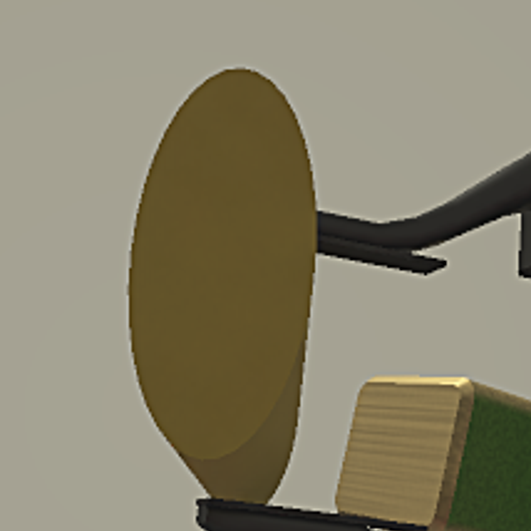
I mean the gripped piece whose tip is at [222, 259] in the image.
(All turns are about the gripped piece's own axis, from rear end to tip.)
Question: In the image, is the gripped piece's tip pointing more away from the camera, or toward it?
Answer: Toward
